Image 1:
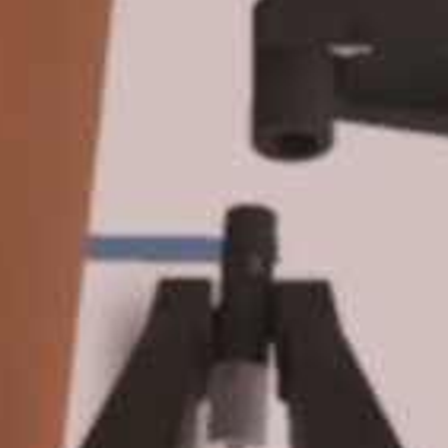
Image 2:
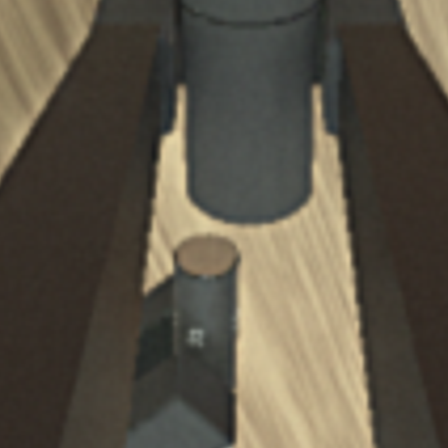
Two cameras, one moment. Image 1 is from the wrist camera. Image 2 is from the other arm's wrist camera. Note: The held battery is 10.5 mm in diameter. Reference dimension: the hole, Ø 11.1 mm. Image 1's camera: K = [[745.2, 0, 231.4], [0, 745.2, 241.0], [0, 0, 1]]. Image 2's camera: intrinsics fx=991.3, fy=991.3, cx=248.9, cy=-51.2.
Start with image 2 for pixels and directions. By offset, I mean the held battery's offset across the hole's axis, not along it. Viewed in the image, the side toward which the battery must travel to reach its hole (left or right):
Right
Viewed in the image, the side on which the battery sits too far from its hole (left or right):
Left
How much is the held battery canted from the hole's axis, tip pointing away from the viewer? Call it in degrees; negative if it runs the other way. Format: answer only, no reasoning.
-3
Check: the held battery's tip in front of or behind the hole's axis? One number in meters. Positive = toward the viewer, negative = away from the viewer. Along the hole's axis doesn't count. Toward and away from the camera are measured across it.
-0.009
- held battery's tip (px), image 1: (251,213)
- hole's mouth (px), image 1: (292,145)
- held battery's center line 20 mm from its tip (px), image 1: (244,312)
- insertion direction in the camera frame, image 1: [0.01, -0.93, 0.36]
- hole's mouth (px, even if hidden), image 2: (249,188)
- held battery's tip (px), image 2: (206,254)
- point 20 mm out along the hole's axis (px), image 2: (249,300)
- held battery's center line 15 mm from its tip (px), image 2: (205,325)
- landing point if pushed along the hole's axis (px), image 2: (204,153)
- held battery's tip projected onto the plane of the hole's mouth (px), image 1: (251,129)
